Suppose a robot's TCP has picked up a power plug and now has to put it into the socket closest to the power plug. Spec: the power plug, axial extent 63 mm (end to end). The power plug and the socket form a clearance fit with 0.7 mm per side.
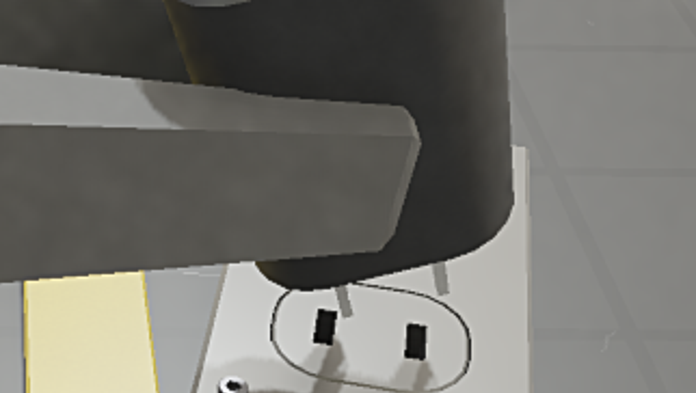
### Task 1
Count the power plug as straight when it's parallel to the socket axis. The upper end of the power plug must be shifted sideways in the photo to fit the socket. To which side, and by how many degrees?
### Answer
Right, 15.3°
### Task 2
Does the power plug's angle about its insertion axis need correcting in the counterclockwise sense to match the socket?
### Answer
No.
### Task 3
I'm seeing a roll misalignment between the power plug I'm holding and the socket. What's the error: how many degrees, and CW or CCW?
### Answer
13.2° CCW
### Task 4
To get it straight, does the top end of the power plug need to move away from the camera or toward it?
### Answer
Away
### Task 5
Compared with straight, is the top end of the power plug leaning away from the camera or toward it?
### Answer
Toward
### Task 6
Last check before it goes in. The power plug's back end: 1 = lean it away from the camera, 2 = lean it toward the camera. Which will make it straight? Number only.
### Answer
1
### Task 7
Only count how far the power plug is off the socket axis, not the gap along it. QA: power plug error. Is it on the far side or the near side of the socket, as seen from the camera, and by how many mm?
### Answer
Far side, 1 mm
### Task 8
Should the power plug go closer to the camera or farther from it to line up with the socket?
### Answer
Closer
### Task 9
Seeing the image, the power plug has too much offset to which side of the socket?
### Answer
The right
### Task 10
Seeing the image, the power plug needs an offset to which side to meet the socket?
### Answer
The left
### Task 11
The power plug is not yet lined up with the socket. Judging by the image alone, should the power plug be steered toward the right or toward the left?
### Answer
Toward the left
